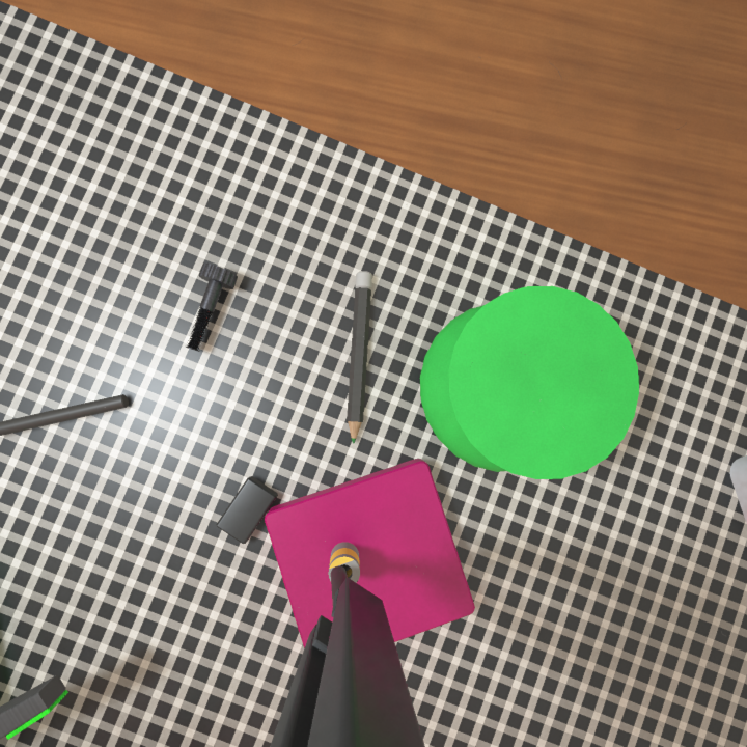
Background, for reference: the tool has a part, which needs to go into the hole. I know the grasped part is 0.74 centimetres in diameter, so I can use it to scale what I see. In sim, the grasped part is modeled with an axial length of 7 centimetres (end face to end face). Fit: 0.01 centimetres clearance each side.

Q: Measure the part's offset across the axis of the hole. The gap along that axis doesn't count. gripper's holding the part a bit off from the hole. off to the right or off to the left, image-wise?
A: to the left
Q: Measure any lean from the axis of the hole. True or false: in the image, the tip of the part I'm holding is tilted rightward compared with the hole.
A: False
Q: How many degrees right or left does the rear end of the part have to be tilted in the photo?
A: 3° left.
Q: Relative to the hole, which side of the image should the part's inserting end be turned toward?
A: Right
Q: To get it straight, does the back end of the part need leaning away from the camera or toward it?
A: Away from the camera
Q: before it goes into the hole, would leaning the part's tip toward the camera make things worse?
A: no
